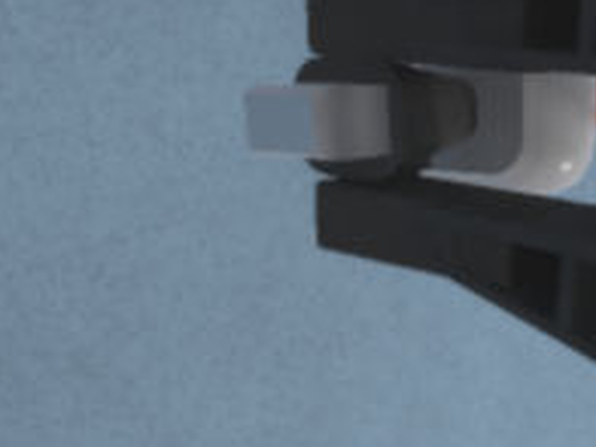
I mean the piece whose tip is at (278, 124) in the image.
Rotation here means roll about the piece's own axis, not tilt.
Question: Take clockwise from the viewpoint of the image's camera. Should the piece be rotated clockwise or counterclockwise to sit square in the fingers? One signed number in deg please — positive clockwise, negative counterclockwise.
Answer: +4
